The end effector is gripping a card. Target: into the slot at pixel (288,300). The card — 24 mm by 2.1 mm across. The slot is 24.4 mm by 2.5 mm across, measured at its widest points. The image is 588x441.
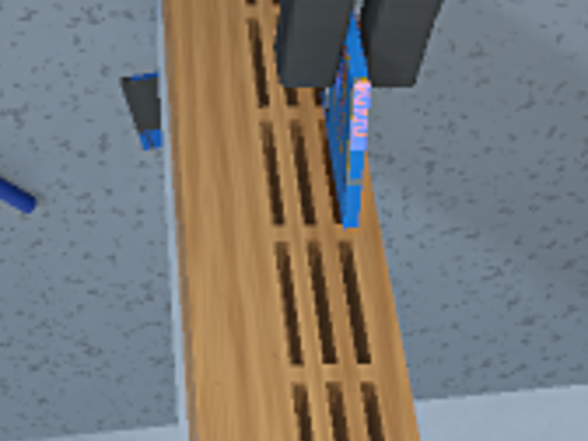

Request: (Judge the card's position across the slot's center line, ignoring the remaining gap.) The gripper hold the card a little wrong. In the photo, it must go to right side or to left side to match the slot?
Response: Left side

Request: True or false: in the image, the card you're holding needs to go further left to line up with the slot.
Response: True

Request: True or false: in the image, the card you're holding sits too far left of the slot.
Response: False

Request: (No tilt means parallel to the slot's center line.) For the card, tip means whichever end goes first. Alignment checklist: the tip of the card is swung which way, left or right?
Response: right

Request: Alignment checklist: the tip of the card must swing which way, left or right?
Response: left
